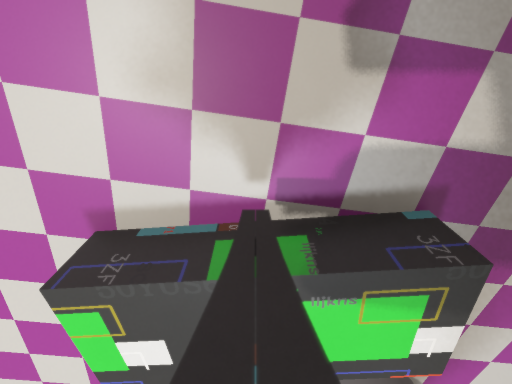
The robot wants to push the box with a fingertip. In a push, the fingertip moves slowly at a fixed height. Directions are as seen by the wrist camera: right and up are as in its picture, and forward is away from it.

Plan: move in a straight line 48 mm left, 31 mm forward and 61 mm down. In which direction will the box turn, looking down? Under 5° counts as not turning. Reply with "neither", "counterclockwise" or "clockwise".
counterclockwise

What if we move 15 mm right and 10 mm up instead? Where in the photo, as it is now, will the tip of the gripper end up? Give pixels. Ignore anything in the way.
(289, 201)
